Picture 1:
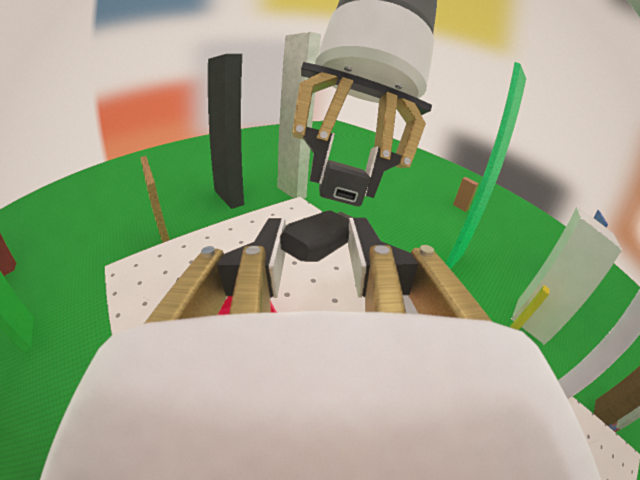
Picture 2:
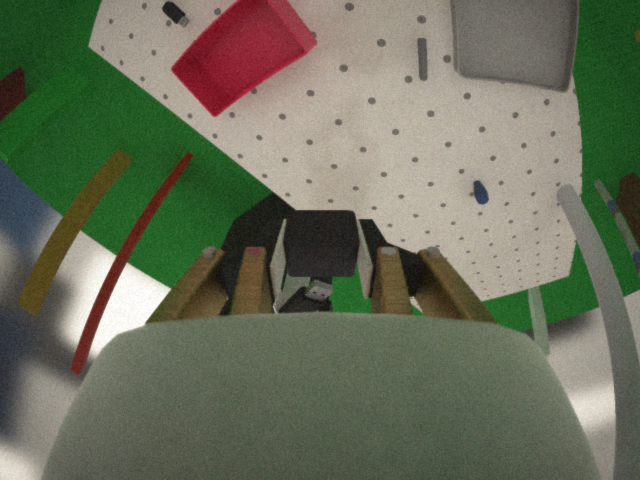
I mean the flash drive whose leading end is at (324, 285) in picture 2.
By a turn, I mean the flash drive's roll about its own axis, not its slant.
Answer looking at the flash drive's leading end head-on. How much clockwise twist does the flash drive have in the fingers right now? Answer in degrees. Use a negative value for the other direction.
-19
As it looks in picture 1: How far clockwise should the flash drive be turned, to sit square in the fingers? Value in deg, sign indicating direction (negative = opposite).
-19
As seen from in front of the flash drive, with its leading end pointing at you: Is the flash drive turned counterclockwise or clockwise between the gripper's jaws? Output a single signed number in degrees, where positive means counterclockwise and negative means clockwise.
19
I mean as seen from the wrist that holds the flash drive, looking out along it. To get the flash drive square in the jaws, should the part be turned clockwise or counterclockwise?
Counterclockwise
